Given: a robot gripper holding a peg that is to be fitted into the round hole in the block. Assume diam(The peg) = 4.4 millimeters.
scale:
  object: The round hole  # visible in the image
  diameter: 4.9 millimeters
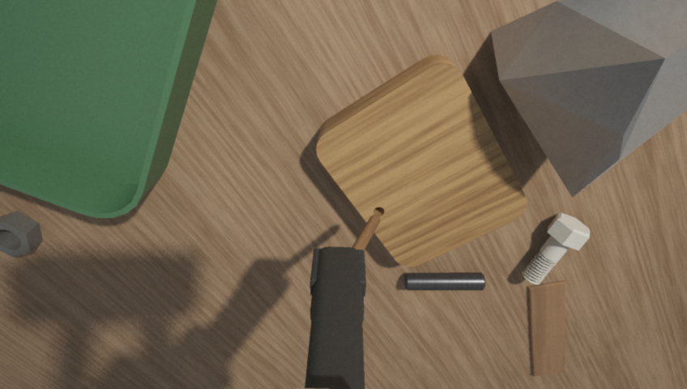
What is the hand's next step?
Tilt the peg's tail end 20° right and 2° to the far side, pivoting on its tip. Move the peg 1.0 mm right and 7.0 mm to the far side. Then slide it straight in.

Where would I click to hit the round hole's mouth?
(378, 211)

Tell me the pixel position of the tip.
(377, 216)

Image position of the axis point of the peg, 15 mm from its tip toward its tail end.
(364, 237)

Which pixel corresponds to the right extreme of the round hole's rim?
(384, 211)

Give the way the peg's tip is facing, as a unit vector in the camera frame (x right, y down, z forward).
[0.37, -0.47, 0.80]

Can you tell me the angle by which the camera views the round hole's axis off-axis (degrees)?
33

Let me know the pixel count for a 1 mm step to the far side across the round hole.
1.9

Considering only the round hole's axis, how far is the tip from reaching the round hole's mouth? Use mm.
14.5 mm

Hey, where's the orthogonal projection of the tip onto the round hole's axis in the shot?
(380, 230)

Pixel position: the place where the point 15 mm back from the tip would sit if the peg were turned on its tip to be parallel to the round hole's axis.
(378, 238)

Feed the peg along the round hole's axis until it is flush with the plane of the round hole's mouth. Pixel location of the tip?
(375, 198)
